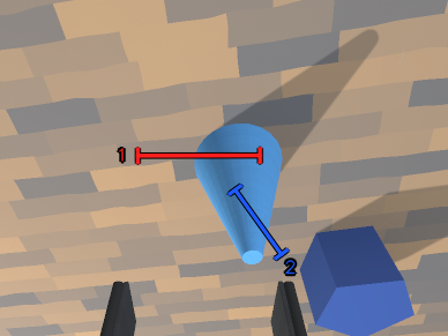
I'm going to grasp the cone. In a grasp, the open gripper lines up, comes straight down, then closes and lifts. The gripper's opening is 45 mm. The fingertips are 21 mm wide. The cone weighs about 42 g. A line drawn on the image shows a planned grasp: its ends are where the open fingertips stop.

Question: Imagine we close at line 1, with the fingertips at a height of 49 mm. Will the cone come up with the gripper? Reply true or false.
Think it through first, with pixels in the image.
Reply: Open fingertips: (137, 155) and (260, 155)
Way in: clear.
Between the pads: nothing. They close 14 mm to the side of it.
Answer: false
